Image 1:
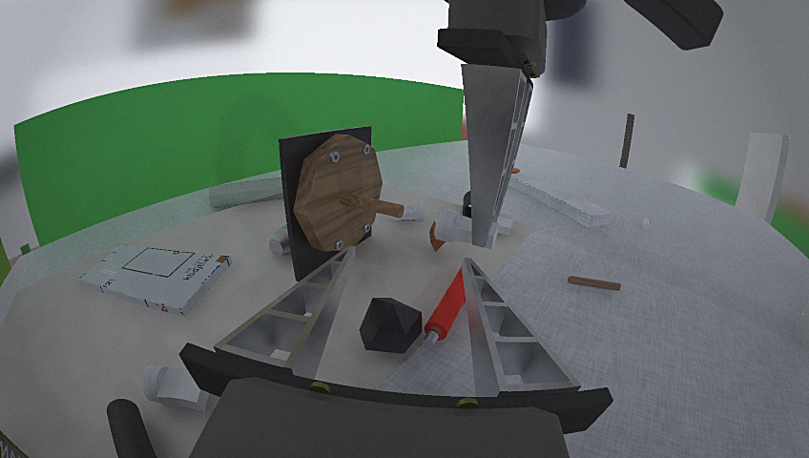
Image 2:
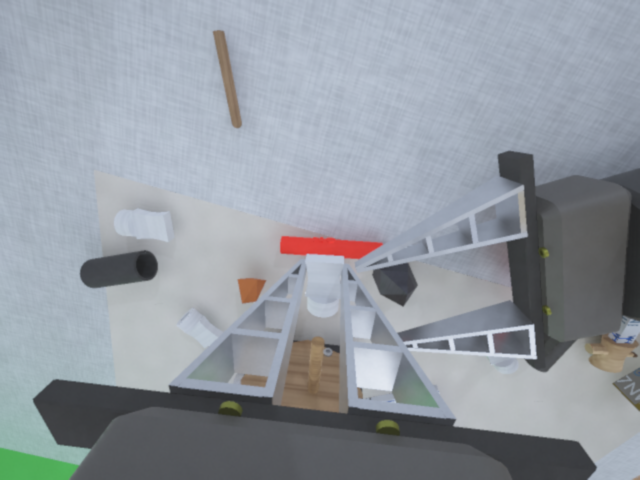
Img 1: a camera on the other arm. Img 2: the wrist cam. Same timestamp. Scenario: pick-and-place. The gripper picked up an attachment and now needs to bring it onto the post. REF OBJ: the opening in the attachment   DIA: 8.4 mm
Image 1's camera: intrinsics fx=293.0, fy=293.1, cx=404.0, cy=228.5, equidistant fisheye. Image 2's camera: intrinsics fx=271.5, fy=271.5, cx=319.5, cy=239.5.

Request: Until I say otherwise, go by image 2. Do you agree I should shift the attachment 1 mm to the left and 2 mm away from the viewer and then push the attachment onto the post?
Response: Not yet. That move goes the wrong way. Tilt the attachment's back end 2.9 deg to the right, pivoting on its leading end. Move the attachment 1 mm to the left and 2 mm toward the viewer. Then slide it straight on.
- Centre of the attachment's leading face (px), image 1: [439, 223]
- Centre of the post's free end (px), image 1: [400, 211]
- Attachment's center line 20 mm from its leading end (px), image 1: [475, 231]
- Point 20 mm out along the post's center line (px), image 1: [432, 218]
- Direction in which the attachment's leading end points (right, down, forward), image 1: [-0.90, -0.20, 0.38]
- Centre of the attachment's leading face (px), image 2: [322, 306]
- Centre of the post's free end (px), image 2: [318, 341]
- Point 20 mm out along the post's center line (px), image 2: [320, 315]
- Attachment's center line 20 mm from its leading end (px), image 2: [324, 276]
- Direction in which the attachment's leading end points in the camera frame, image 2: [-0.03, 0.90, 0.44]
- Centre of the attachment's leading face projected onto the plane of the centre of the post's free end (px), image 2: [319, 339]
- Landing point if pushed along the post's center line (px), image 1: [400, 214]

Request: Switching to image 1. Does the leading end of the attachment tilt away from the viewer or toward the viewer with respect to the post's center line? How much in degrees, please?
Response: 2.7 deg toward

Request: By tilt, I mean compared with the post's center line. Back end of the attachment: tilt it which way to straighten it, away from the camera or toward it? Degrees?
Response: Toward the camera, 2.7°
